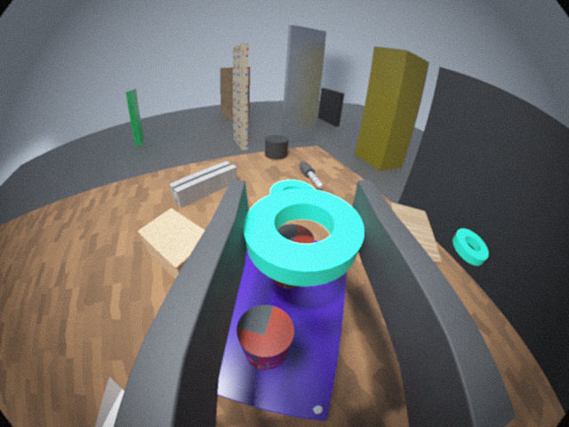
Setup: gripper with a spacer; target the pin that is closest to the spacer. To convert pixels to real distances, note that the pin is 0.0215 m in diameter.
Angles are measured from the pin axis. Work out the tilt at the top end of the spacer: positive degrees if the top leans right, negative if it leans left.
-3.8°
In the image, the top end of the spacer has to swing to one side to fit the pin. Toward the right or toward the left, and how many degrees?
Toward the right, 3.8°
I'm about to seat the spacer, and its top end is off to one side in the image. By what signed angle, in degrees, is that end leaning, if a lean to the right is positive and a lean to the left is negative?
-3.8°
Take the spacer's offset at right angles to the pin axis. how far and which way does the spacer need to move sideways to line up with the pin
4.2 mm left
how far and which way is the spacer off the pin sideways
4.2 mm right
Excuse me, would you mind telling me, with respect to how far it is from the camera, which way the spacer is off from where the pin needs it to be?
Too near the camera
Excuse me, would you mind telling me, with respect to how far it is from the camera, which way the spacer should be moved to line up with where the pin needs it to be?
Farther from the camera
